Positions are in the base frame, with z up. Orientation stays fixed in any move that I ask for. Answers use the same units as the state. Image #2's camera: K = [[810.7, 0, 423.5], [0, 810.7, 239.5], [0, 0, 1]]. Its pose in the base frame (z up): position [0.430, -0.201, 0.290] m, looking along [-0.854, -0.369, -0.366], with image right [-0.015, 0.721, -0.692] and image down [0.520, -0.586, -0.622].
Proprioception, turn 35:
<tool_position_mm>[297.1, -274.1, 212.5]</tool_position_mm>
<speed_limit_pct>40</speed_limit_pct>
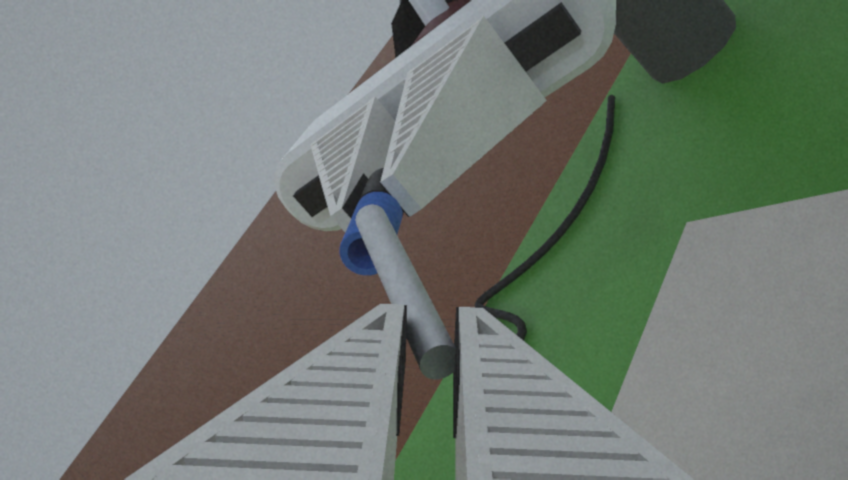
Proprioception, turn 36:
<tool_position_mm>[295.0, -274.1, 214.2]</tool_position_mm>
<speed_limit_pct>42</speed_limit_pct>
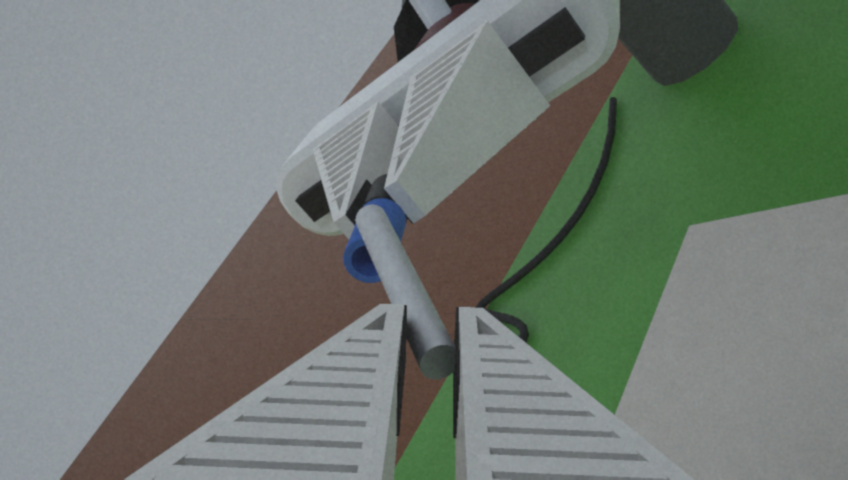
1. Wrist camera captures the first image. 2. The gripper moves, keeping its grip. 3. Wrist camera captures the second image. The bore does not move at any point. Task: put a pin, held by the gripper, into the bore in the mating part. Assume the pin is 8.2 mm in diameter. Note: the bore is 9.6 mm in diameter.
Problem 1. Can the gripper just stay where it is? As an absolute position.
[295.0, -274.1, 214.2]
